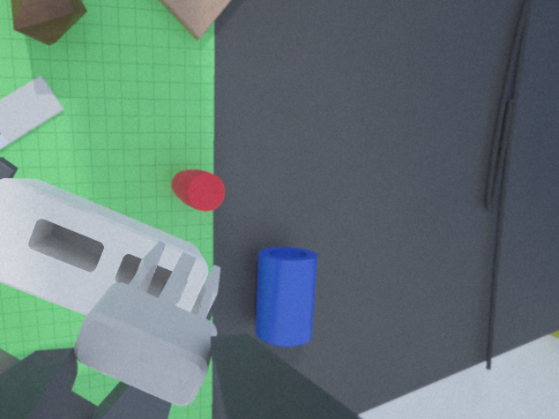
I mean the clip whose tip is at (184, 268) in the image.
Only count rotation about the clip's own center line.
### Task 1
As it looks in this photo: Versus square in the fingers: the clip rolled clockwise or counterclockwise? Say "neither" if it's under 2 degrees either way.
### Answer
clockwise
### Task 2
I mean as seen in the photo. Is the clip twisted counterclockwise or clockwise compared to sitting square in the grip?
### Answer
clockwise
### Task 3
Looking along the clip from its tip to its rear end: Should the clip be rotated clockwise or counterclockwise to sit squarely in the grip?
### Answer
clockwise
